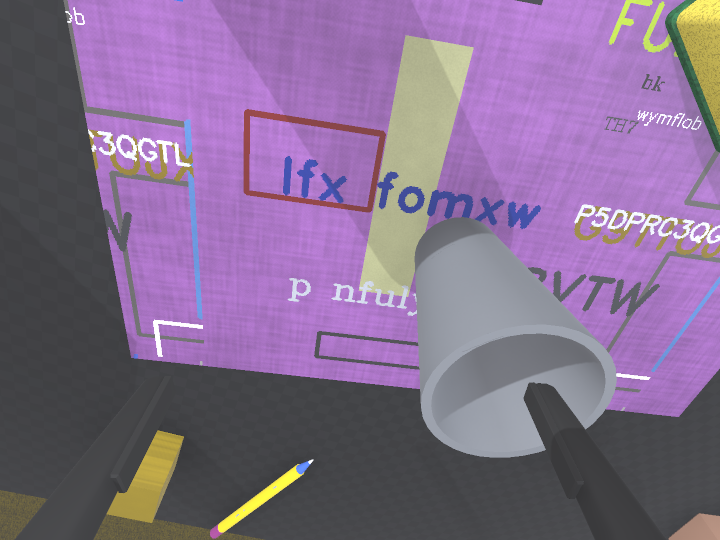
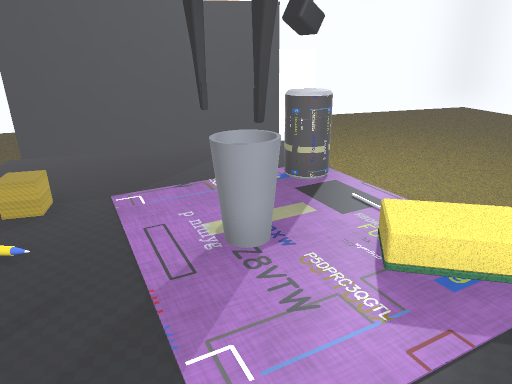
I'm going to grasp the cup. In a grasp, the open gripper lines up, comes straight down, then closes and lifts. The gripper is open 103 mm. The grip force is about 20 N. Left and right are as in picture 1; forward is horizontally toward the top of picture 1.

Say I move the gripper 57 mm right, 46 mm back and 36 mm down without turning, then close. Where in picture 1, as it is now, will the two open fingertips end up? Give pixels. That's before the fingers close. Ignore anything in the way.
(365, 394) and (603, 398)

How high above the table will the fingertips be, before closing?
75 mm

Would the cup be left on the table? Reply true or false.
true
